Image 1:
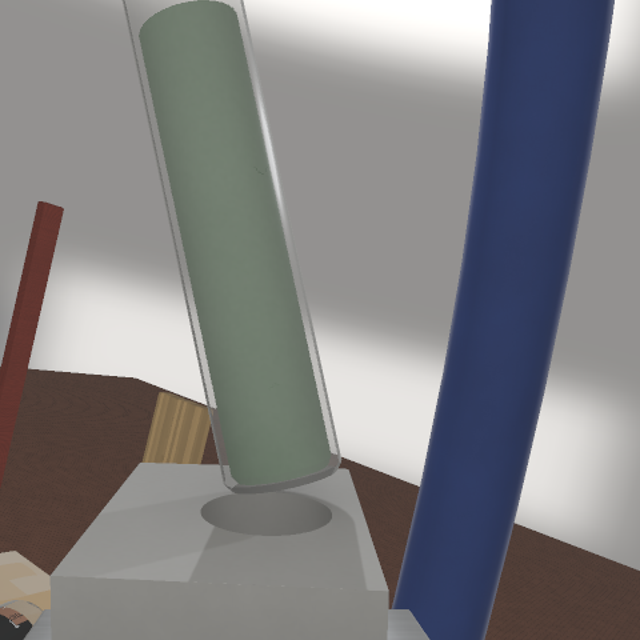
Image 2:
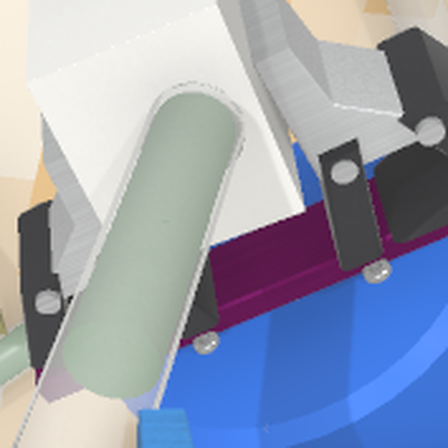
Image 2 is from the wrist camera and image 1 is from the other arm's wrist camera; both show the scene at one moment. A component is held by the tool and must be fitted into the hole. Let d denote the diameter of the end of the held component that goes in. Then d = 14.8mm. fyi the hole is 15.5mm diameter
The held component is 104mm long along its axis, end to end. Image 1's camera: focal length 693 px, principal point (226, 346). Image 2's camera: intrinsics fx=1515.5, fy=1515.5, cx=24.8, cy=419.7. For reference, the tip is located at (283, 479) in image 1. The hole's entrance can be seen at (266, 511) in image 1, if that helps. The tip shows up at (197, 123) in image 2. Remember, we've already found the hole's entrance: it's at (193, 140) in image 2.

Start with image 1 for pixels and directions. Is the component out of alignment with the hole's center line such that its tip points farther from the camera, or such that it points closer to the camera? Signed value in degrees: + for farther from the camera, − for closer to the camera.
-6
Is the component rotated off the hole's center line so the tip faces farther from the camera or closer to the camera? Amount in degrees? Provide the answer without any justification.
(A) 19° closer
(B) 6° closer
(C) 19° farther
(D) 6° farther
B
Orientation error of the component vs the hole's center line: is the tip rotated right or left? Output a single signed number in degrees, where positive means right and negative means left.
13
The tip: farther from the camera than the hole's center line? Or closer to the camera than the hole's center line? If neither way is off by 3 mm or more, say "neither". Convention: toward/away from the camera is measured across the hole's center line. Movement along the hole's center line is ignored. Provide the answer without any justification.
Farther
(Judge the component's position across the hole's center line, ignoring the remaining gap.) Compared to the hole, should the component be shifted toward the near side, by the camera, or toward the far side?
Toward the near side, 4.3 mm.
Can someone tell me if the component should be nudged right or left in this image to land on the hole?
It should be nudged left.
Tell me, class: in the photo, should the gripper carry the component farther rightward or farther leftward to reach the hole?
It should carry it farther leftward.
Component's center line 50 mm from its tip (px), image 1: (200, 87)
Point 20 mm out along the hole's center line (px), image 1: (268, 343)
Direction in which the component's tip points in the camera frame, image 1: [0.21, 0.98, -0.03]
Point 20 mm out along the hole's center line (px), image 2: (202, 214)
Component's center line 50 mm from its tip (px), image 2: (124, 323)
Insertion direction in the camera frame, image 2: [0.02, -0.67, 0.74]
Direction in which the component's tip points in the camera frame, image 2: [0.27, -0.65, 0.71]
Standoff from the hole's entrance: 2.8 mm
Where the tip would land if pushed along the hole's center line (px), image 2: (196, 113)
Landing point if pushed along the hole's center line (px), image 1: (283, 500)
